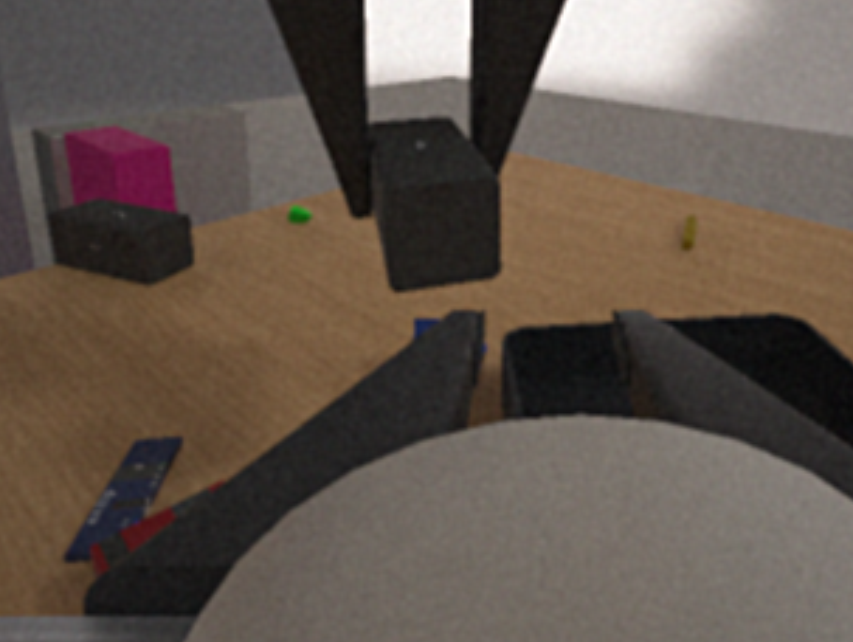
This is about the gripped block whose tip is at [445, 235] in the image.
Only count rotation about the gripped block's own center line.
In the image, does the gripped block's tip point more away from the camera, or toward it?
Toward

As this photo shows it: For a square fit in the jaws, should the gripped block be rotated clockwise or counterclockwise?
Clockwise

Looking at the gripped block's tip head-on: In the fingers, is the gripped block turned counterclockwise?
Yes
